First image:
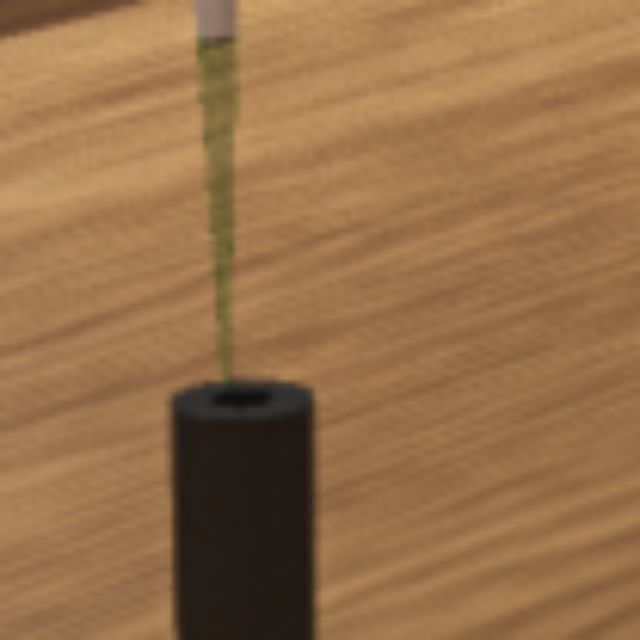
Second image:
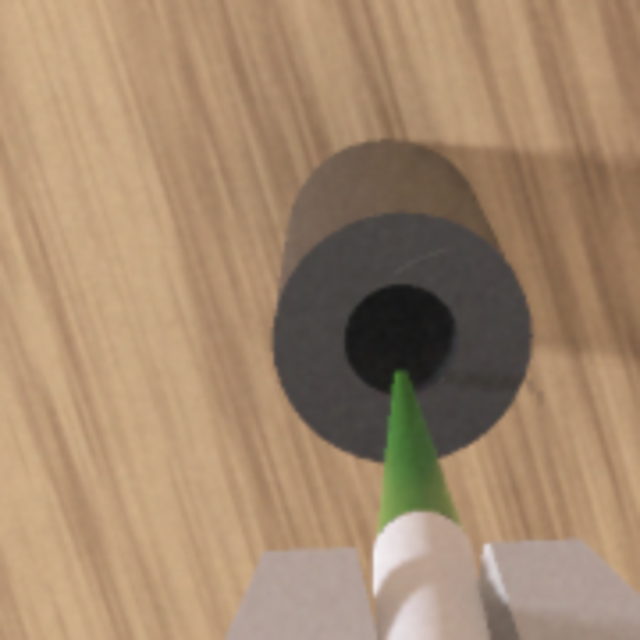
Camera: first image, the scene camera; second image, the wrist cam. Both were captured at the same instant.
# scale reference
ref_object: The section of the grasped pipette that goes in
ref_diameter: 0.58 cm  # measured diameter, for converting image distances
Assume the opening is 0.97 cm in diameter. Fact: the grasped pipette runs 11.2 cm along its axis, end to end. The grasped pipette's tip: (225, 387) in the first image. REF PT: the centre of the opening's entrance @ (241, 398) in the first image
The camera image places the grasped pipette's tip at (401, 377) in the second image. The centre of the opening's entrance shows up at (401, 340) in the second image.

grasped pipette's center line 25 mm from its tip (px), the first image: (221, 223)
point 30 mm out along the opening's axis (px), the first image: (238, 201)
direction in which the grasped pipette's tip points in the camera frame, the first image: [0.08, 0.89, 0.44]
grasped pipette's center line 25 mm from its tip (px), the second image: (409, 449)
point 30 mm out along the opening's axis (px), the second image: (413, 419)
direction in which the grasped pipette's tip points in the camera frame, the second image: [0.14, -0.24, 0.96]
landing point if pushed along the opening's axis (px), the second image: (400, 372)
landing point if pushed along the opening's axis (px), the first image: (225, 401)

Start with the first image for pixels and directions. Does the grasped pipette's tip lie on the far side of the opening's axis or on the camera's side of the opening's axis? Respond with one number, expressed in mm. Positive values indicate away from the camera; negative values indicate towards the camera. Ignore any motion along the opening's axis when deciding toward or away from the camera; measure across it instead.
-1.4

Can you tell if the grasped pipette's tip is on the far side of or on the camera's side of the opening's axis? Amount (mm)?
camera's side, 1.4 mm

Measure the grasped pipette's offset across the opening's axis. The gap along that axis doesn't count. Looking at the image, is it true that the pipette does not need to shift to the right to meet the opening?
No

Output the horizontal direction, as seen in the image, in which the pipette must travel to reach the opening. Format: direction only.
right

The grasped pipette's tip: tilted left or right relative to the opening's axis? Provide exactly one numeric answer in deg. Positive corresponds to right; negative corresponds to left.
0

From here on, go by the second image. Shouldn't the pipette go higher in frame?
Yes

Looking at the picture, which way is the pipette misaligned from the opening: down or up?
Down
